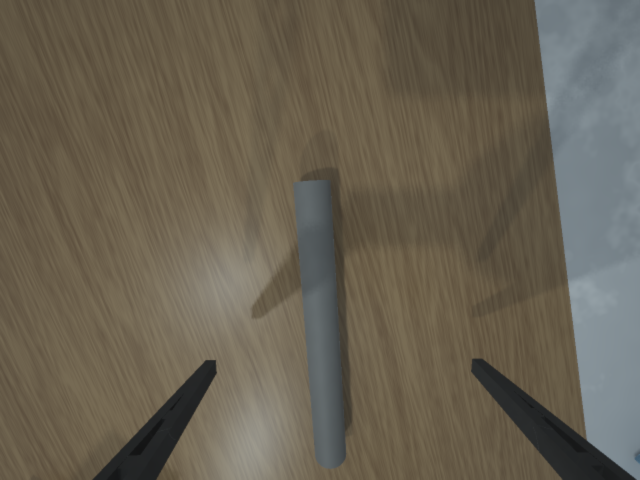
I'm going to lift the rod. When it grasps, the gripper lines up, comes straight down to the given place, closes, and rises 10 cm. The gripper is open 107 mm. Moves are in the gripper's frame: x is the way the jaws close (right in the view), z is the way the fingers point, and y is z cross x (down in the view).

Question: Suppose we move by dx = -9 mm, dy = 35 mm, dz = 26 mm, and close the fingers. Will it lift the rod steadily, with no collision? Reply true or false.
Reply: true

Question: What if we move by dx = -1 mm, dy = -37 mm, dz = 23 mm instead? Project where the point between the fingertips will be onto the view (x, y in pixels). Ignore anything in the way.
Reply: (338, 266)
